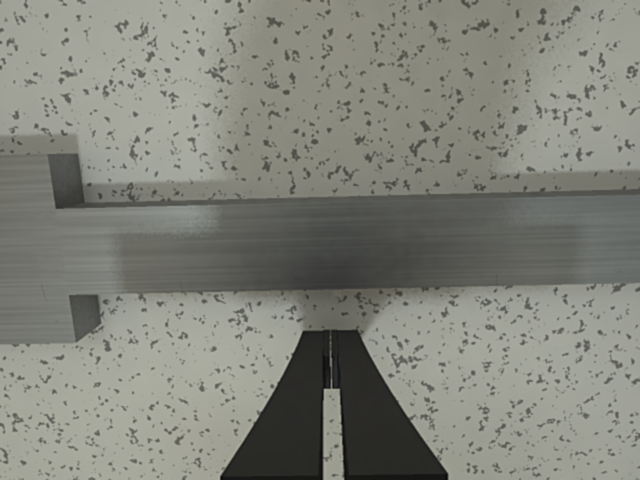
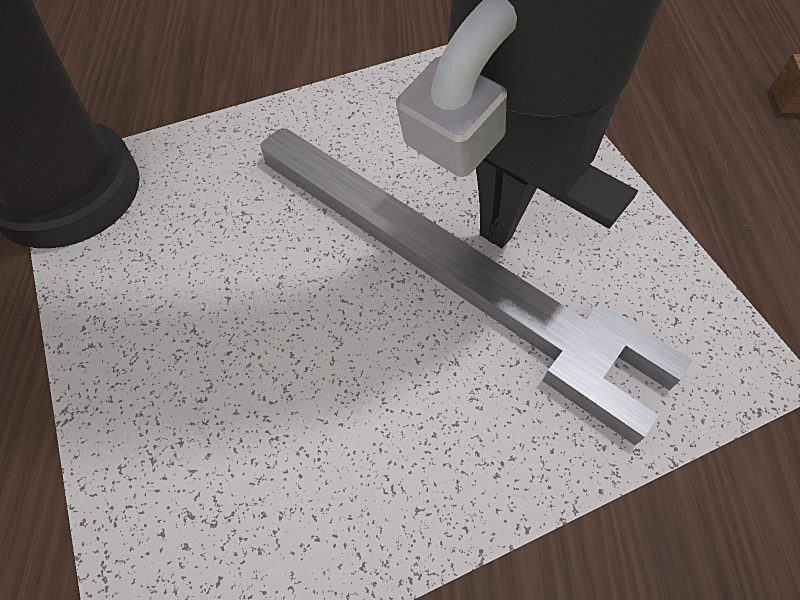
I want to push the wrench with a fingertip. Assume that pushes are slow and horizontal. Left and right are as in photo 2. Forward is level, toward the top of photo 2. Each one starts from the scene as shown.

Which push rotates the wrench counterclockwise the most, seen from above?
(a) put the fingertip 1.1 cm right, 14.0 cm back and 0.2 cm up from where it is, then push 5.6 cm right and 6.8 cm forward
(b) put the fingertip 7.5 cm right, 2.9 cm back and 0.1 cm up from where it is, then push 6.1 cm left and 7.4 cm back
(a)

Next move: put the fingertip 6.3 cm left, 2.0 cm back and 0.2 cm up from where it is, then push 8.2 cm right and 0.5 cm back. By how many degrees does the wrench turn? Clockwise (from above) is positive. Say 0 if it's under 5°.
0

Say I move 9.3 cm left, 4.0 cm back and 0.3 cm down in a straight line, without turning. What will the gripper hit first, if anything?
The wrench

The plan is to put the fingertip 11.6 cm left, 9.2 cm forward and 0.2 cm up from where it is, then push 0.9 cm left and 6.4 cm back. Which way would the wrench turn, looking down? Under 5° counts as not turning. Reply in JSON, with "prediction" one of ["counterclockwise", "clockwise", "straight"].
{"prediction": "counterclockwise"}

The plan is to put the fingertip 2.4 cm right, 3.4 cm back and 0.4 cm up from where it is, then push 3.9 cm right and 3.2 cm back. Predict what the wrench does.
It slides along with almost no turn.

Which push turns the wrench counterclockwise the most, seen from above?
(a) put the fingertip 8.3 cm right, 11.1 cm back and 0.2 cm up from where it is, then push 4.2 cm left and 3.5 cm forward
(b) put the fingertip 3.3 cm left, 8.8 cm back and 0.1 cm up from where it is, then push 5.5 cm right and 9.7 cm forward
(b)

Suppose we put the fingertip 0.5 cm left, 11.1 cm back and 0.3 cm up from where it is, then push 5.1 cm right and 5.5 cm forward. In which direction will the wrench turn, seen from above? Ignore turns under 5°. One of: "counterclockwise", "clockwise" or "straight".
counterclockwise

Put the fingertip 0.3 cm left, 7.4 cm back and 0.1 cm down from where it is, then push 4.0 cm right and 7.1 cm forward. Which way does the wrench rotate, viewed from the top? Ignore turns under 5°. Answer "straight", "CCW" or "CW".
CCW

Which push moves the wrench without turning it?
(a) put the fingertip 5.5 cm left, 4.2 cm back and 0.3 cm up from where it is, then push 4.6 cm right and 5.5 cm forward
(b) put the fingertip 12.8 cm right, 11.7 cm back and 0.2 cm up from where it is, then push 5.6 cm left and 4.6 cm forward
(b)

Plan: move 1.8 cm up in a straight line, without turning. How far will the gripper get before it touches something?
All the way
